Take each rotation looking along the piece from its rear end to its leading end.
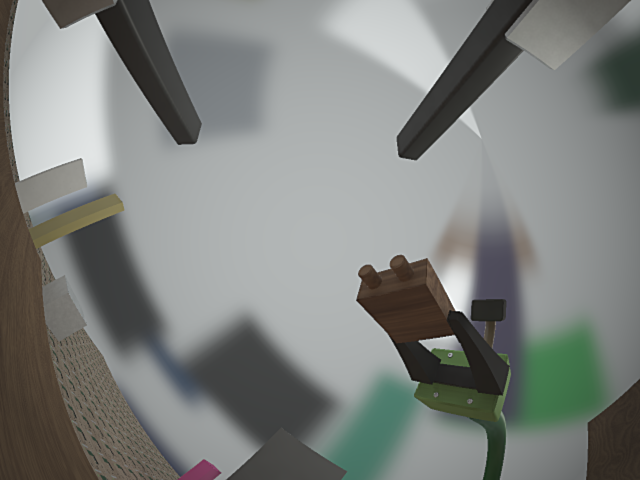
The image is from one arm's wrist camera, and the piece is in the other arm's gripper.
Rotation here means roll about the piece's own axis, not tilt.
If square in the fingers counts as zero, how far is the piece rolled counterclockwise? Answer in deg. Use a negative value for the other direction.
-14

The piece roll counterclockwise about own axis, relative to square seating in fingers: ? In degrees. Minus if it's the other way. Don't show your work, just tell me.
-14
